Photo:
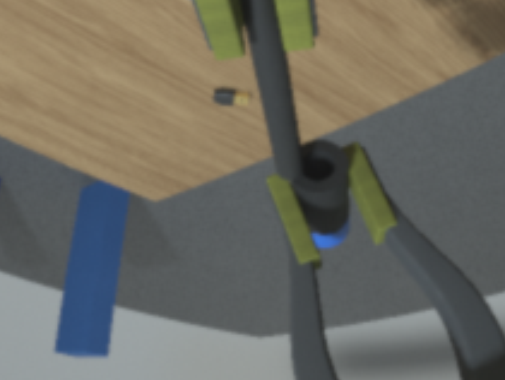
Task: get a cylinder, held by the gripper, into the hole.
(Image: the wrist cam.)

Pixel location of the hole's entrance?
(318, 165)

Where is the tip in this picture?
(290, 168)

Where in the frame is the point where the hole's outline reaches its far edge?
(315, 150)

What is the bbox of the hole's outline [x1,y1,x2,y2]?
[300, 149, 335, 181]

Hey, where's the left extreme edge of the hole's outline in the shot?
(300, 168)

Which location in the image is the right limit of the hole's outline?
(335, 162)

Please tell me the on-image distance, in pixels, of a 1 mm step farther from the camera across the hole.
3.0

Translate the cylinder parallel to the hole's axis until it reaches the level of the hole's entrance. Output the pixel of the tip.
(290, 170)

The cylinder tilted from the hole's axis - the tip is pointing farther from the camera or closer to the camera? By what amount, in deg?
7.2° closer

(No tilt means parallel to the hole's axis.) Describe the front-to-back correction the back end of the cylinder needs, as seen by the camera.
Leaning toward the camera

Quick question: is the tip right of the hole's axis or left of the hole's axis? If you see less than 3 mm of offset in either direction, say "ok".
left

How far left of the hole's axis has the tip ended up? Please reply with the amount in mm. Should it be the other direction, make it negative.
8.1
